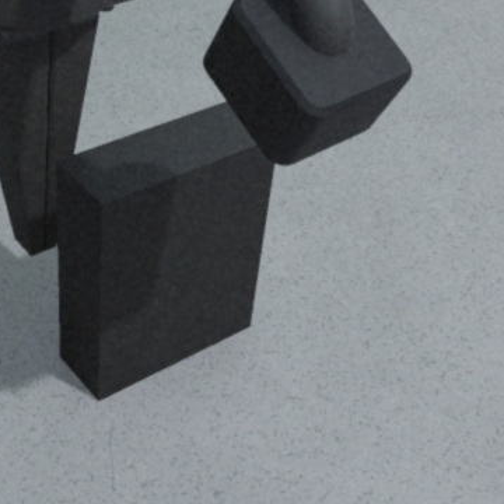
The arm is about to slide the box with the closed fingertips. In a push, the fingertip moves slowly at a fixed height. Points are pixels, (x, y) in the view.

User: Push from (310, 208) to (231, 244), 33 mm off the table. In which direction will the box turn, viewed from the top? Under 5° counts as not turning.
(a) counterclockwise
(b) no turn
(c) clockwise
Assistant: b
